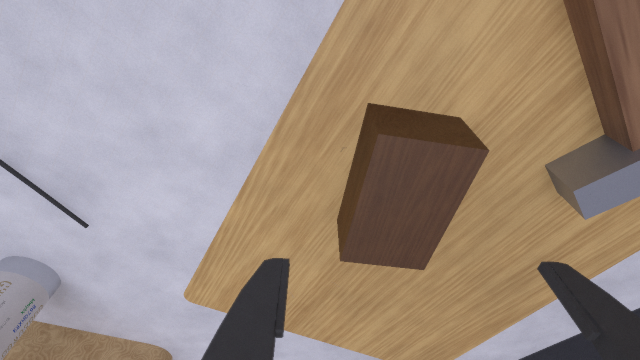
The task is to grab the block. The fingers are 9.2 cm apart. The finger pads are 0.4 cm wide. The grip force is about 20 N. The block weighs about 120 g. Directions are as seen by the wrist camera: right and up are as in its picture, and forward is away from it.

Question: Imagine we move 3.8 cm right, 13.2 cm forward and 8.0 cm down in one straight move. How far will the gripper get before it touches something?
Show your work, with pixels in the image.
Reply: Path of the gripper's tip: (415, 263) to (412, 320)
Height above the table: 9.6 cm to 3.5 cm
Nothing is in the way.
Answer: All the way

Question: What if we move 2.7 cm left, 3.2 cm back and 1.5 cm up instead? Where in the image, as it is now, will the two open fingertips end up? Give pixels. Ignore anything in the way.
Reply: (174, 234) and (518, 239)

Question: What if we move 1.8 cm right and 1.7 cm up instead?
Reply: (338, 216) and (586, 219)

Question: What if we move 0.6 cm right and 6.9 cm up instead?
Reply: (307, 71) and (555, 77)

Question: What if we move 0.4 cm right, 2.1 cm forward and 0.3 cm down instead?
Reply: (303, 256) and (514, 259)

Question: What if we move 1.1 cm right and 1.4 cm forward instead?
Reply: (319, 252) and (541, 255)

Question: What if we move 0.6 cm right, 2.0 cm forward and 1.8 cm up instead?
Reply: (309, 206) and (522, 209)

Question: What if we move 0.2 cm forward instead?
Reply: (290, 259) and (534, 263)
